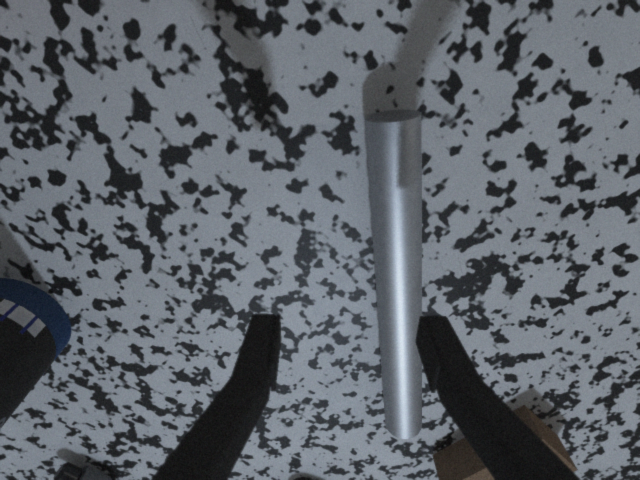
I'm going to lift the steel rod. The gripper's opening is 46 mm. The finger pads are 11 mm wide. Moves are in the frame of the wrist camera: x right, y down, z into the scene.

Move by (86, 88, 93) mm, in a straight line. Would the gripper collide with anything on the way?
No

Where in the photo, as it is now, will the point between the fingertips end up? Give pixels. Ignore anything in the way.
(487, 446)

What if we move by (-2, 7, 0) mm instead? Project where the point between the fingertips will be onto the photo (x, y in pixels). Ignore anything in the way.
(344, 347)

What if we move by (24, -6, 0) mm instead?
(419, 309)

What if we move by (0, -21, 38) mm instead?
(342, 259)

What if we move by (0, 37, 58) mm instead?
(340, 378)

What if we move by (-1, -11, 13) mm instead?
(343, 289)

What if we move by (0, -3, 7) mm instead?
(347, 314)

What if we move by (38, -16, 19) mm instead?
(443, 275)

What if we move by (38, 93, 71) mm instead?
(412, 478)
